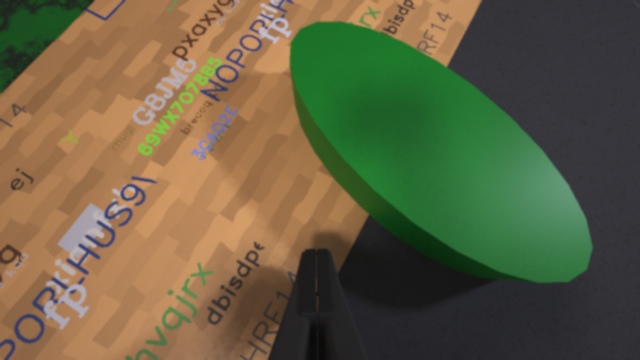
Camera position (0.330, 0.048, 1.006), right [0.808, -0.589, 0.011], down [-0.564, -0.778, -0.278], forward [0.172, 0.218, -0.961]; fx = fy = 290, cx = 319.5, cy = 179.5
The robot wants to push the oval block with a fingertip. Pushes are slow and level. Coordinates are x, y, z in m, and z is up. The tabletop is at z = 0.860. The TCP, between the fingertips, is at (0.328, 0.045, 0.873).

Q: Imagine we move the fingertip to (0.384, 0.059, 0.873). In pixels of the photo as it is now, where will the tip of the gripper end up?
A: (395, 175)

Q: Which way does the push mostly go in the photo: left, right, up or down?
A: up

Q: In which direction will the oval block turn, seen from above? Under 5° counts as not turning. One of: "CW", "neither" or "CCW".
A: neither
